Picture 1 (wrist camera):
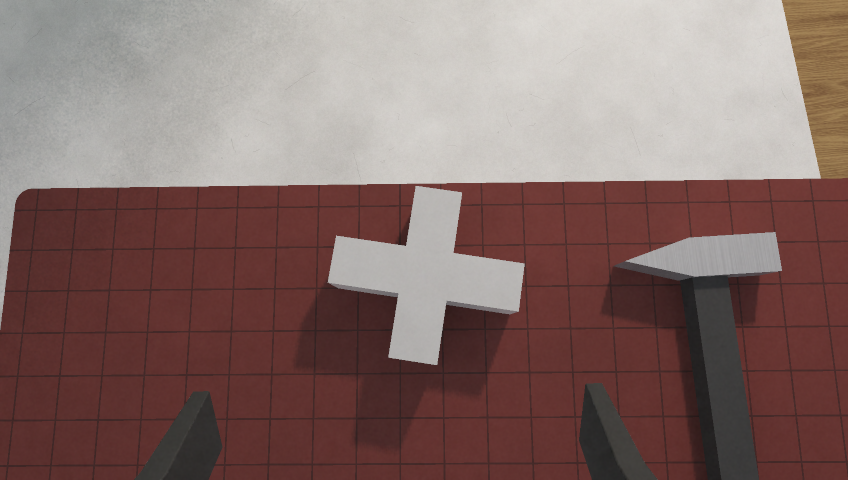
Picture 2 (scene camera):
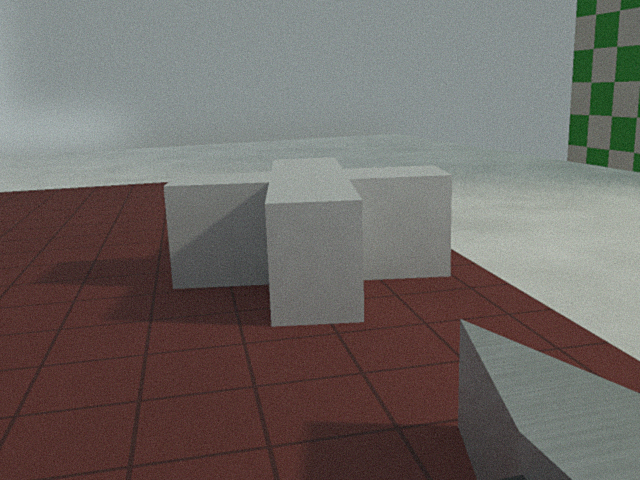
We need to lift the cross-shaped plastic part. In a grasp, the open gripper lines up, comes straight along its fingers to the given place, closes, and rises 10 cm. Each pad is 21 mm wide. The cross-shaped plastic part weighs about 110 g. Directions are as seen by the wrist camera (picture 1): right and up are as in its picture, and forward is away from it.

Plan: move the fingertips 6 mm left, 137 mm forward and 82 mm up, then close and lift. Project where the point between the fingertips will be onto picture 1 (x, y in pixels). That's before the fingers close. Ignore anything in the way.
(398, 180)

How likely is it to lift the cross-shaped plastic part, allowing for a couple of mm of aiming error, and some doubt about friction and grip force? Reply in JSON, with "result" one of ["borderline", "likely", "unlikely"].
{"result": "likely"}

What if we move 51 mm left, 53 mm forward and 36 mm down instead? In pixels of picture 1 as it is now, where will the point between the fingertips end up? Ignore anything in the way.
(270, 469)
